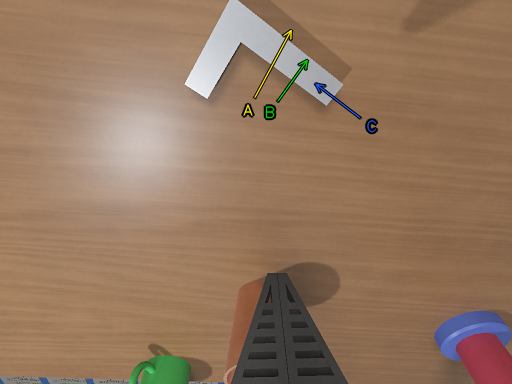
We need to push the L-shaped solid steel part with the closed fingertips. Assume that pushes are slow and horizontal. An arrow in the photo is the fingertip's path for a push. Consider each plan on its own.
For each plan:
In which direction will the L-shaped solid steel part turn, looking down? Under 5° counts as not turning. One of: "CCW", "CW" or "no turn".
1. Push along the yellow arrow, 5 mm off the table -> CCW
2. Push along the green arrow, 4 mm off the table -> CCW
